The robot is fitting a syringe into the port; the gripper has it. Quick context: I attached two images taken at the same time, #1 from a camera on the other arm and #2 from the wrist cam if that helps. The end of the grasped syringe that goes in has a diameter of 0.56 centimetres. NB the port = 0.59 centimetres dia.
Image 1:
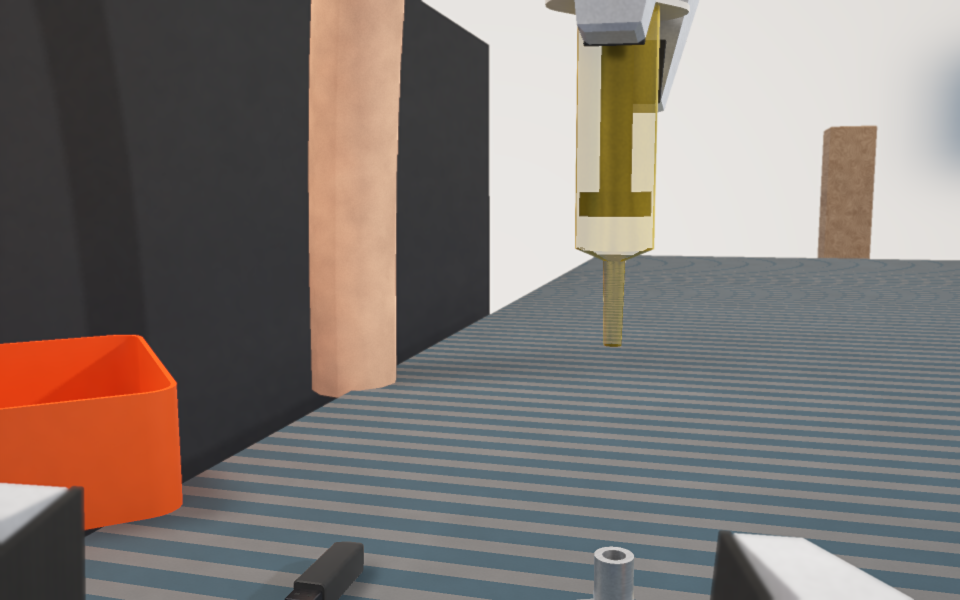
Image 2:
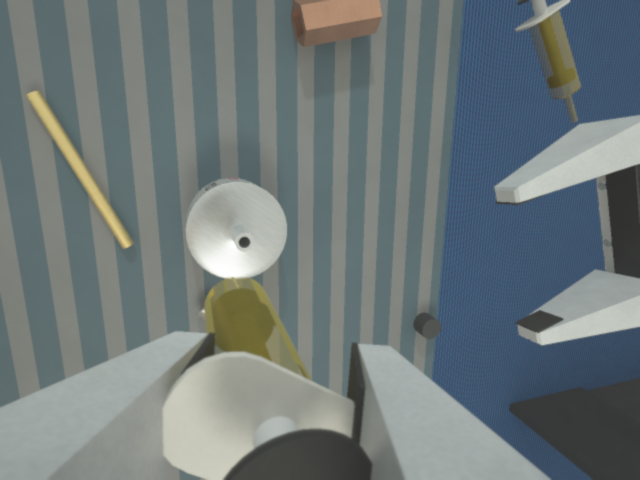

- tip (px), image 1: [612, 345]
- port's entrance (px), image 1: [614, 555]
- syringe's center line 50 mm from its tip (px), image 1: [616, 146]
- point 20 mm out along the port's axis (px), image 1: [615, 477]
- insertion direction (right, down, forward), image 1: [0.00, 0.99, 0.13]
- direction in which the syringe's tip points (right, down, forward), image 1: [0.00, 0.99, 0.13]
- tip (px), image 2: [229, 281]
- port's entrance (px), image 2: [244, 242]
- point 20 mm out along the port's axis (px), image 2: [250, 252]
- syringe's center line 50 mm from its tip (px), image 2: [248, 344]
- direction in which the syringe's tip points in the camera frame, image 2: [-0.31, -0.22, 0.93]
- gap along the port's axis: 50.6 mm
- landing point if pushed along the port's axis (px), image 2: [220, 249]
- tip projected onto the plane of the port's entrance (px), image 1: [609, 534]
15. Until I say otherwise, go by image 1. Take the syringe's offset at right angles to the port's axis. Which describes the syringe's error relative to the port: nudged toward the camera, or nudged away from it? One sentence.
It's nudged away from the camera.
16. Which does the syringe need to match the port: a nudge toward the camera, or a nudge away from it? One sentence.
It needs a nudge toward the camera.
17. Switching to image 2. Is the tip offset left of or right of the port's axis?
left
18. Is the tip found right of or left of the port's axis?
left
